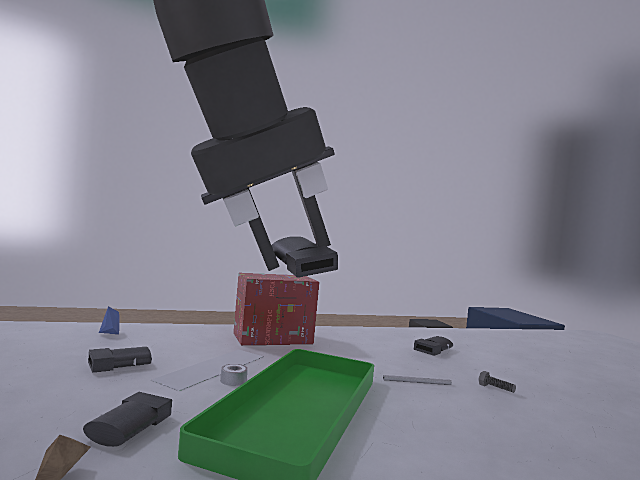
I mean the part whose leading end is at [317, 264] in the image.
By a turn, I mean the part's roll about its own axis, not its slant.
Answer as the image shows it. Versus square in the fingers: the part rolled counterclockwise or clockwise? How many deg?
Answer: Clockwise, 17 degrees
